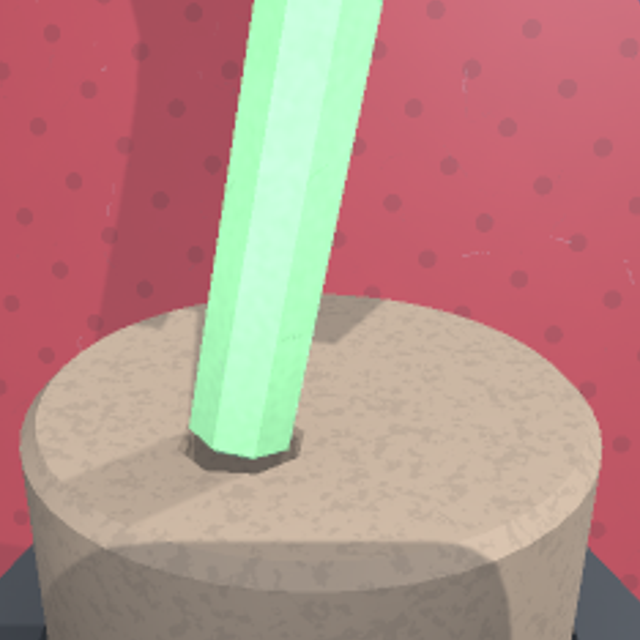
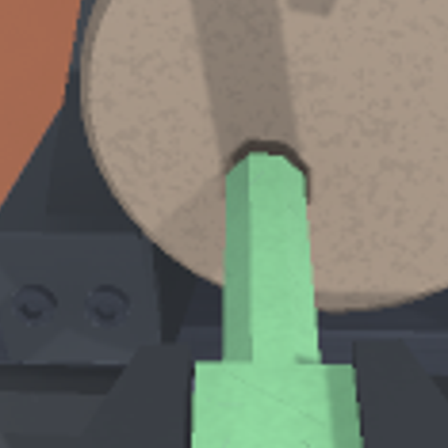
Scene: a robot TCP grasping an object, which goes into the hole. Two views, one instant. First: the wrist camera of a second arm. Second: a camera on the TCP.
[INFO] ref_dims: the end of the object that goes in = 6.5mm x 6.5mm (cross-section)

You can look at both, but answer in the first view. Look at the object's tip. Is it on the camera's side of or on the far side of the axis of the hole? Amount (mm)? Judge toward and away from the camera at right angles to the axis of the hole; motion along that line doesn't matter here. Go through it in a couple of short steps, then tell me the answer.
The first view: tip at (241, 433), hole at (241, 440)
The second view: tip at (264, 186), hole at (265, 181)
Let g be the gap along the axis, d the offset away from the first view's camera, and s the offset to the right in the first view
s ≈ 0.0 mm
In the first view it looks 0.5 mm out along the axis: 0.86 g + 0.51 d = 0.5
In the second view it looks 0.4 mm out along the axis: 0.5 g - 0.78 d - 0.38 s = 0.4
Solving: g = 0.6 mm, d = -0.1 mm
So: camera's side, 0.1 mm
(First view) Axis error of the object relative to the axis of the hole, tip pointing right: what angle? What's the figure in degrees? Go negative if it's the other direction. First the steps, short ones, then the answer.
Tip at (241, 433)
20 mm back along its center line: (295, 134)
If it were straight, that would be at (232, 127)
The difference has a component of 62.8 px right
At about 17.71 px/mm, that's 62.8 / 17.71 = 3.5 mm
Its tail end leans asin(3.5 / 20) = 10° that way, so its tip points left
So: -10
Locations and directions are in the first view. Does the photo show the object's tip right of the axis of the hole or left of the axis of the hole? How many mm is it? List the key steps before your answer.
Tip at (241, 433), hole at (241, 440)
Gap along the axis ≈ 0.6 mm
Pushed straight in, it lands at (241, 441)
Its miss has a component of 0.5 px left
Scale that way ≈ 15.14 px/mm
Offset = 0.5 / 15.14 = 0.0 mm
So: 0.0 mm
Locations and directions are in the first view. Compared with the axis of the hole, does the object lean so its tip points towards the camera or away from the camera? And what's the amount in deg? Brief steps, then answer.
If it were straight, the object would be seen about 60° from end-on
It's seen about 59° from end-on
Its tail end leans 60 - 59 = 1° towards the camera, so its tip points away from the camera
So: away, 1°
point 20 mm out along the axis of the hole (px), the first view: (233, 137)
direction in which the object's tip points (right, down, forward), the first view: [-0.19, 0.86, 0.47]
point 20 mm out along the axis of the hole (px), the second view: (221, 309)
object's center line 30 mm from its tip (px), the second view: (271, 402)
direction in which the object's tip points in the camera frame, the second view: [-0.02, -0.44, 0.90]
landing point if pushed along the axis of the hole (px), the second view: (265, 182)
